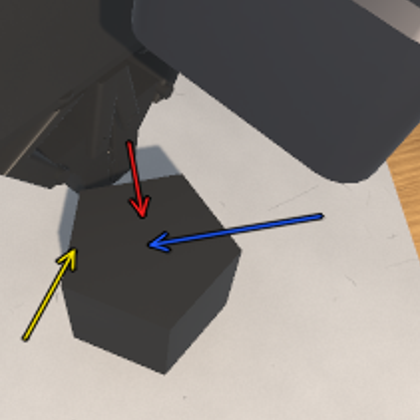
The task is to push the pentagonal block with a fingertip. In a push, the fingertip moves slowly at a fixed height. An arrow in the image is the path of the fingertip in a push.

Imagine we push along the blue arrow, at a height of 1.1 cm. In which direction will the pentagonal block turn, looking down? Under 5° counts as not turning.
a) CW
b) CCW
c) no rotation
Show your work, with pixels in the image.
The push goes from [320, 216] to [151, 244].
In the image, it goes mostly left.
The center of mass is at [146, 272]. Projected to the push's height, it's at [146, 282].
The push's line passes above the center of mass.
Pushing left, above the center of mass, turns it counterclockwise.
Answer: b
